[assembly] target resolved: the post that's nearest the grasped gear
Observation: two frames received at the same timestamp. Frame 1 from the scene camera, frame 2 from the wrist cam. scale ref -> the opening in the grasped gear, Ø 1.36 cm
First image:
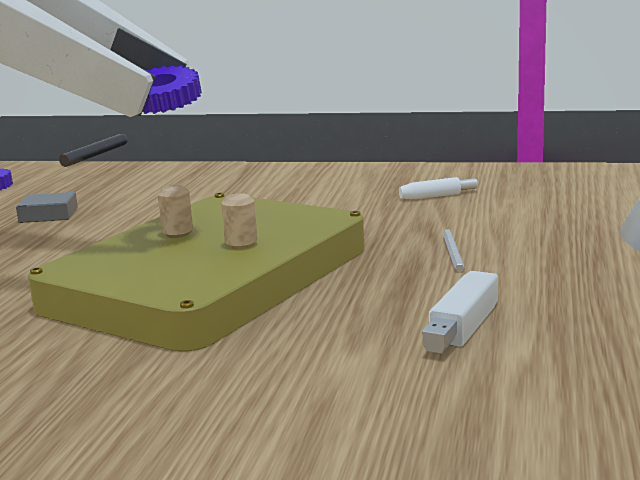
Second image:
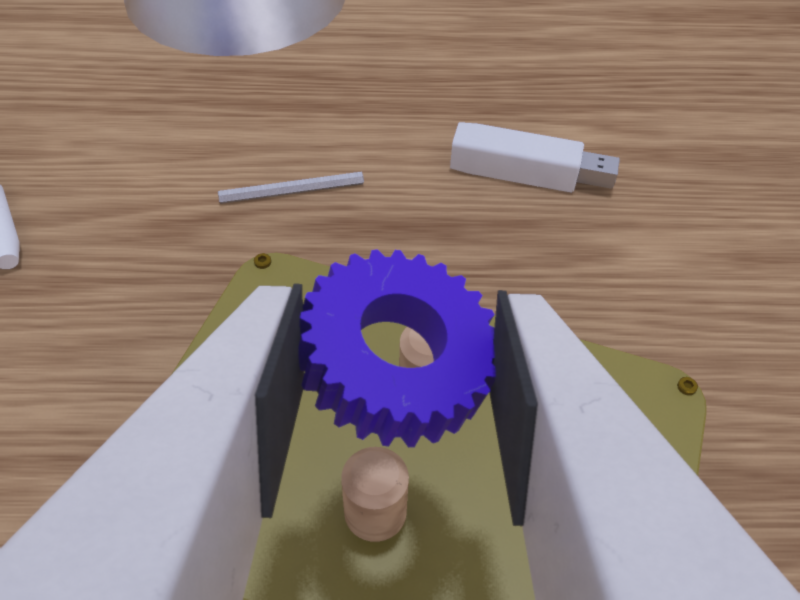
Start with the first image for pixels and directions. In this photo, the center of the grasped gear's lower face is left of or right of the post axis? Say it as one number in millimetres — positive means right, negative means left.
0
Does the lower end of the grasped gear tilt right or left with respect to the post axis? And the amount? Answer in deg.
5° right
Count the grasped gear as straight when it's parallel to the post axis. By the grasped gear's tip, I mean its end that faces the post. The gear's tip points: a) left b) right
b
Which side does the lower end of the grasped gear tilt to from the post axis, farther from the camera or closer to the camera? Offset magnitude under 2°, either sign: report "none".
Farther
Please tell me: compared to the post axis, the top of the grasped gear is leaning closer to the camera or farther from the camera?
Closer
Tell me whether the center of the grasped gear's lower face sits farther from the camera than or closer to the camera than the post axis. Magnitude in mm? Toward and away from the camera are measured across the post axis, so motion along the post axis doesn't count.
3 mm closer
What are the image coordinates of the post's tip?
(172, 187)
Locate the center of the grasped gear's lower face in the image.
(163, 98)
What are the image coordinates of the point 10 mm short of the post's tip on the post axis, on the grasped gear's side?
(170, 164)
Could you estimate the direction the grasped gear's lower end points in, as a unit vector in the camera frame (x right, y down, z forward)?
[0.11, 0.85, 0.51]
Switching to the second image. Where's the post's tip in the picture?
(375, 472)
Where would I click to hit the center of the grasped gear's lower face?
(392, 357)
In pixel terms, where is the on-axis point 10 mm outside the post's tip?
(374, 449)
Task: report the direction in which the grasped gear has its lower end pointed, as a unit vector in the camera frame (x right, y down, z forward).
[-0.24, 0.59, 0.77]
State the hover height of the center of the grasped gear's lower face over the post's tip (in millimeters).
39
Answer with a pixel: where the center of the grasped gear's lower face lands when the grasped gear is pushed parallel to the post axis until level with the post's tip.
(390, 466)
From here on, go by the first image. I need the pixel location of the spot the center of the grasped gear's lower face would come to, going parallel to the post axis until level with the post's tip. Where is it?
(173, 189)
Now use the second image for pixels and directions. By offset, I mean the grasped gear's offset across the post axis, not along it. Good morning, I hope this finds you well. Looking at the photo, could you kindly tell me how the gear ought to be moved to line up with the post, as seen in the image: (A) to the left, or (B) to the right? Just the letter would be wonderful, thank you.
A
